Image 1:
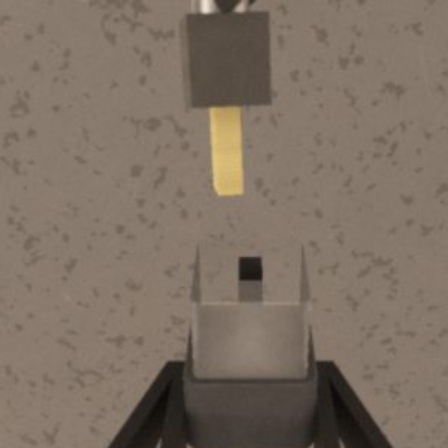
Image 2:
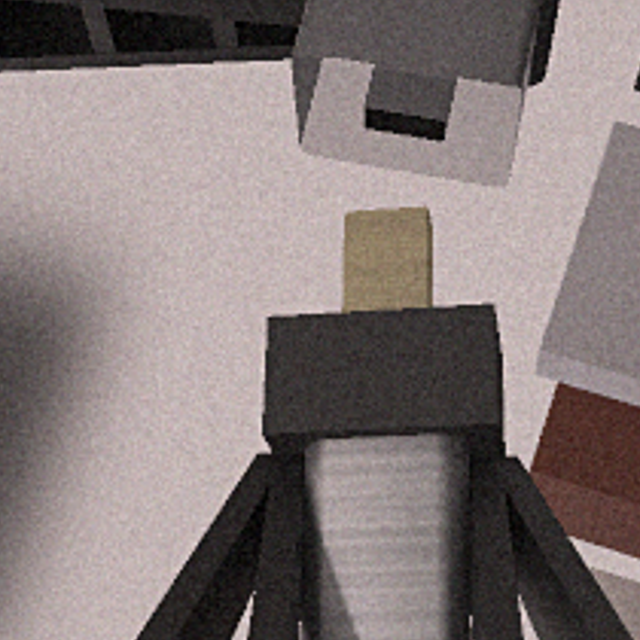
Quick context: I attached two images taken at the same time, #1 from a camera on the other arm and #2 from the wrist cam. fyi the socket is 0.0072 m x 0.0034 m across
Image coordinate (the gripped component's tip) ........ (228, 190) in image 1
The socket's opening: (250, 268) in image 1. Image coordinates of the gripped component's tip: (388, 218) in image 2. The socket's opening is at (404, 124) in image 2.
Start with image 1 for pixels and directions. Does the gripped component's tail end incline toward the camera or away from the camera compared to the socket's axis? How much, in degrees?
away, 11°
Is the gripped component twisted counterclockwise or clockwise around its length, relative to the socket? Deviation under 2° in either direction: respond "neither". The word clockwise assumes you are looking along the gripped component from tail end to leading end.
counterclockwise
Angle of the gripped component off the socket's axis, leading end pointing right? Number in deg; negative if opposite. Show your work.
Leading end at (228, 190)
20 mm back along its center line: (220, 24)
If it were straight, that would be at (225, 26)
The difference has a component of 5.3 px left
At about 8.37 px/mm, that's 5.3 / 8.37 = 0.6 mm
Its tail end leans asin(0.6 / 20) = 2° that way, so its leading end points right
Answer: 2
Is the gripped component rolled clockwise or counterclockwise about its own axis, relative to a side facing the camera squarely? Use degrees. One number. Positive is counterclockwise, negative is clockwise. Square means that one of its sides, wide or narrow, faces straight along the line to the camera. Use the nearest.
6
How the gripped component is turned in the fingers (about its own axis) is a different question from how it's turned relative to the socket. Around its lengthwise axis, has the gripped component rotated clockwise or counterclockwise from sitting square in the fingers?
counterclockwise
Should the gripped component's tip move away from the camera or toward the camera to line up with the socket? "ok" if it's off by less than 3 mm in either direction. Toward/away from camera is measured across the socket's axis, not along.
ok
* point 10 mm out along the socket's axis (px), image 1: (250, 200)
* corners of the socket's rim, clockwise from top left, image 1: (238, 257), (262, 257), (262, 280), (237, 280)
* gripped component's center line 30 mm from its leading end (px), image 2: (386, 566)
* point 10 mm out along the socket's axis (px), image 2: (381, 223)
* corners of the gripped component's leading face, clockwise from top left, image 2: (343, 211), (428, 205), (433, 225), (350, 230)
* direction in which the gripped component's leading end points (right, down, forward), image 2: [0.02, -0.91, 0.42]
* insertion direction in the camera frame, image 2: [0.21, -0.90, 0.38]
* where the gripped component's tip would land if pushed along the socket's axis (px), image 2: (414, 107)
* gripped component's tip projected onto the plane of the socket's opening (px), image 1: (229, 265)
